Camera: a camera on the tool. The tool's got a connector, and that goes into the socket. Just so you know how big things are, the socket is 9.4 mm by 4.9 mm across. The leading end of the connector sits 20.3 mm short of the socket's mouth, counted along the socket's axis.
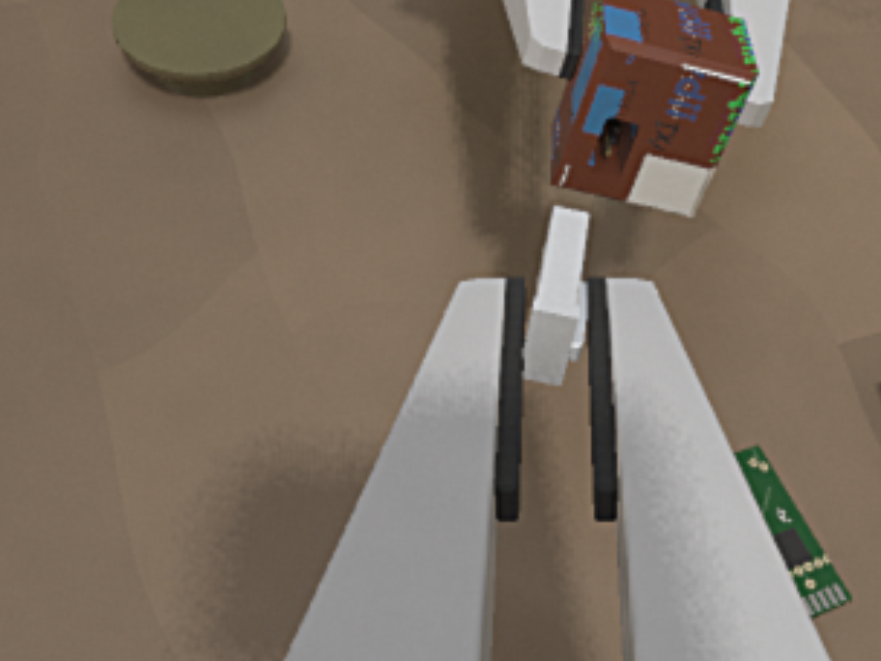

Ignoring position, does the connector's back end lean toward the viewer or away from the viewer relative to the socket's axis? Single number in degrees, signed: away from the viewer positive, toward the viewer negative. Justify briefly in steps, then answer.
Tip at [565, 236]
10 mm back along its center line: [556, 289]
If it were straight, that would be at [565, 291]
The difference has a component of 1.7 px toward the viewer
At about 6.42 px/mm, that's 1.7 / 6.42 = 0.3 mm
Its back end leans asin(0.3 / 10) = 2° that way, so its tip points away from the viewer
Final answer: -2
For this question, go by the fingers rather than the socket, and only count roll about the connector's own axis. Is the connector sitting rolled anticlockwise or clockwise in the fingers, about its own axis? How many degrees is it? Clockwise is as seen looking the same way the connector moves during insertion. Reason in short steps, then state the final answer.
Across its tip, its midline runs from [547, 232] to [583, 240]
Square in the fingers, that would run from [547, 235] to [583, 237]
So it's rolled about 10° clockwise
Final answer: Clockwise, 10°
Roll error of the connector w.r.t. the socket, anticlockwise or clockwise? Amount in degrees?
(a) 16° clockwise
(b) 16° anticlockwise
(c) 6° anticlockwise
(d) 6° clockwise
c
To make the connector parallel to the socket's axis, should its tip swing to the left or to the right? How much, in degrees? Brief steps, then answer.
Tip at [565, 236]
10 mm back along its center line: [556, 289]
If it were straight, that would be at [565, 291]
The difference has a component of 9.1 px to the left
At about 8.61 px/mm, that's 9.1 / 8.61 = 1.1 mm
Its back end leans asin(1.1 / 10) = 6° that way, so its tip points to the right
Final answer: Left, 6°
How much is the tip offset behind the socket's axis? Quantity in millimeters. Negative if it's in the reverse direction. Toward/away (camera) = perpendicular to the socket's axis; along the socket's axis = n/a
-1.4
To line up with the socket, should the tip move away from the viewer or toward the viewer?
Away
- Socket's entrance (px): [613, 148]
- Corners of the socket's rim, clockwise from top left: [606, 116], [641, 125], [619, 178], [586, 170]
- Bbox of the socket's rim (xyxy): [586, 116, 641, 178]
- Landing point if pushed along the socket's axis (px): [564, 141]
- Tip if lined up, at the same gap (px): [619, 243]
